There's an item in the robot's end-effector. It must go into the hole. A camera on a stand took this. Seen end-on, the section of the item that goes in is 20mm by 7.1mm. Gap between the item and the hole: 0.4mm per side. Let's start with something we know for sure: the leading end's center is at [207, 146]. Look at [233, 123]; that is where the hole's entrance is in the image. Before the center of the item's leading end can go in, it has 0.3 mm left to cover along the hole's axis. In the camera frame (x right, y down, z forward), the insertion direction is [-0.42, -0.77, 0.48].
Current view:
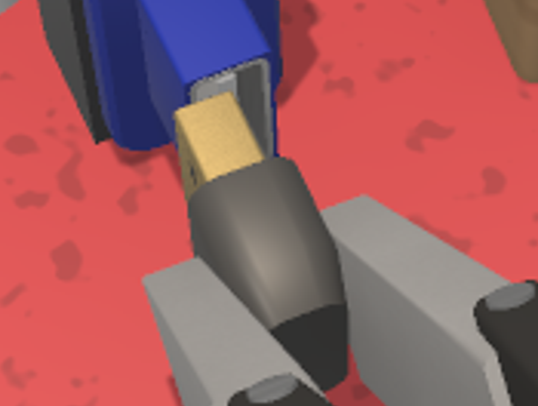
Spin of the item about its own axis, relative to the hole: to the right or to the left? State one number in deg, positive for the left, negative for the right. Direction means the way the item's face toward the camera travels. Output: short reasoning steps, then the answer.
Across its leading end, its midline runs from [178, 156] to [236, 135]
Matched to the hole, that would run from [178, 156] to [236, 135]
So it's rolled about 0°
Final answer: 0
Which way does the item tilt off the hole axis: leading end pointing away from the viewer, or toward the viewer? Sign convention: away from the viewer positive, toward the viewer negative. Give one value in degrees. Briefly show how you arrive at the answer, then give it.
Leading end at [207, 146]
20 mm back along its center line: [273, 287]
If it were straight, that would be at [278, 286]
The difference has a component of 1.0 px toward the viewer
At about 3.99 px/mm, that's 1.0 / 3.99 = 0.3 mm
Its rear end leans asin(0.3 / 20) = 1° that way, so its leading end points away from the viewer
Final answer: 1
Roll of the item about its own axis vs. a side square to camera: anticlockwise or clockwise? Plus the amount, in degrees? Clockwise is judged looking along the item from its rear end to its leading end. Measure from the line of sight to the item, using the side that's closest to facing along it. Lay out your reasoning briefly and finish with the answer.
Across its leading end, its midline runs from [178, 156] to [236, 135]
Square to the camera, that would run from [179, 159] to [235, 133]
So it's rolled about 10° clockwise
Final answer: clockwise, 10°
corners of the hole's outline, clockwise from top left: [195, 86], [261, 61], [267, 158], [206, 182]
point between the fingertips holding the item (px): [282, 320]
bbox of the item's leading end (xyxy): [172, 88, 240, 200]
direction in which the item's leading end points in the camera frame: [-0.39, -0.77, 0.49]
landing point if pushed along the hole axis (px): [206, 144]
